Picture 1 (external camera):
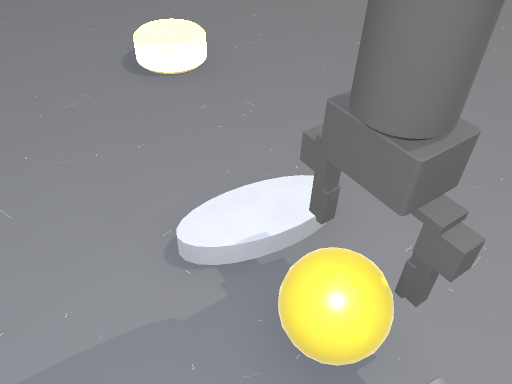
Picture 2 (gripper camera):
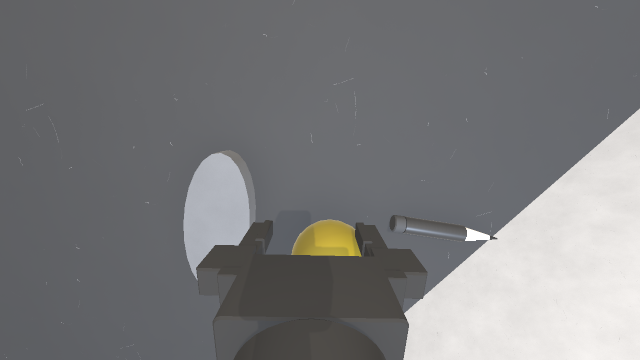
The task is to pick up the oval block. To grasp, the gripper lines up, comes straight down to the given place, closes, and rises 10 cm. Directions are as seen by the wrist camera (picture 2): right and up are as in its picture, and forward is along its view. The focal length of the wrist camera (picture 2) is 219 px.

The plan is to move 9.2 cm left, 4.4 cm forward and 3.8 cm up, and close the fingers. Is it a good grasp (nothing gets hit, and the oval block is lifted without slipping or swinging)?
No

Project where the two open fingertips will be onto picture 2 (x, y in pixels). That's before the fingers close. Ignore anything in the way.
(186, 177) and (252, 179)

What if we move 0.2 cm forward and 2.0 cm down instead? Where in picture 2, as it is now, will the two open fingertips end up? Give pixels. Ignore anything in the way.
(273, 253) and (354, 255)

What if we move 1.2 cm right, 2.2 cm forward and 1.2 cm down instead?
(292, 236) and (364, 237)

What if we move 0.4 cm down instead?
(273, 232) and (355, 234)

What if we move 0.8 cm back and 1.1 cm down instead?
(270, 244) and (356, 246)
